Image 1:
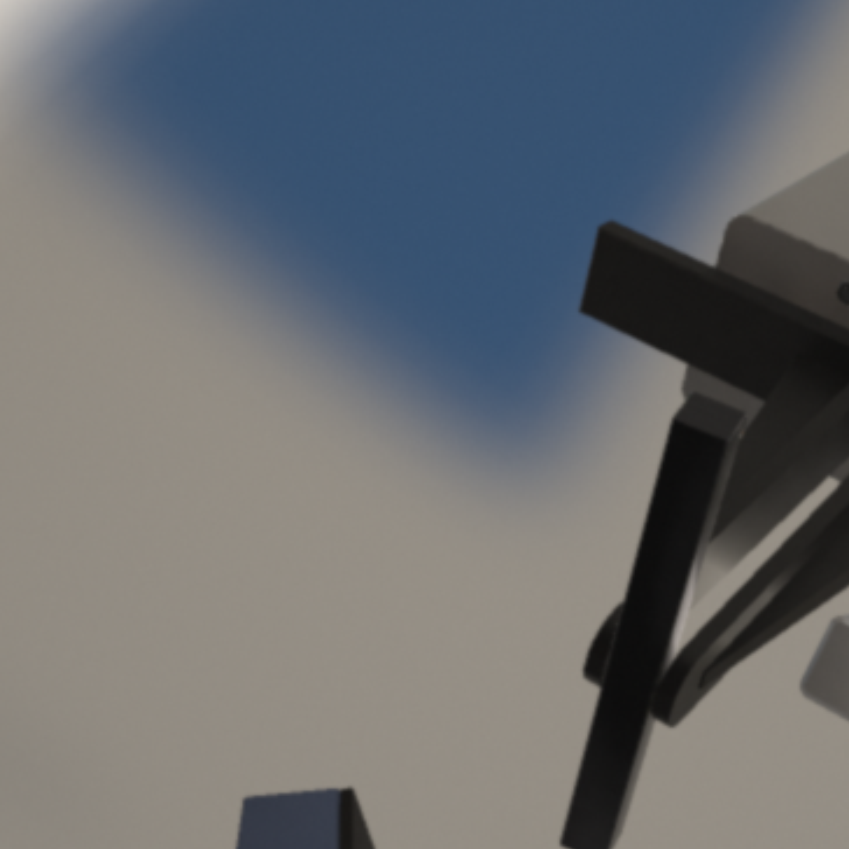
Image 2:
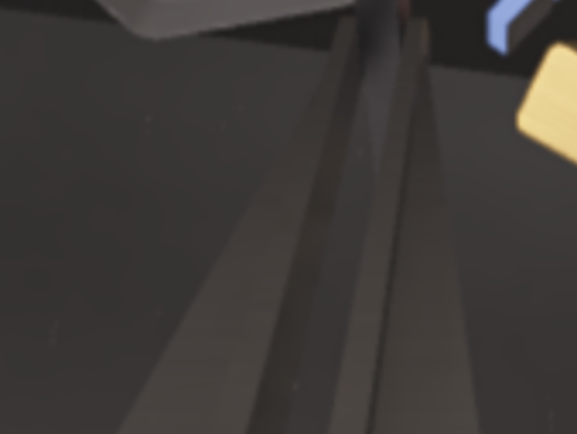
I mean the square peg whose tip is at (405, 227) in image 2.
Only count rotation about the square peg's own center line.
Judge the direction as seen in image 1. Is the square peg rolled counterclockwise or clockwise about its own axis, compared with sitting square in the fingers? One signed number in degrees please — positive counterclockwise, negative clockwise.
9
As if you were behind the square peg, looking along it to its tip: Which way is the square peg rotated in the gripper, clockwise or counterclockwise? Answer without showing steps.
Clockwise
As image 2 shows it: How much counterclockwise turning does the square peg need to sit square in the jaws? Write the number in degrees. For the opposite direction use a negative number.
9
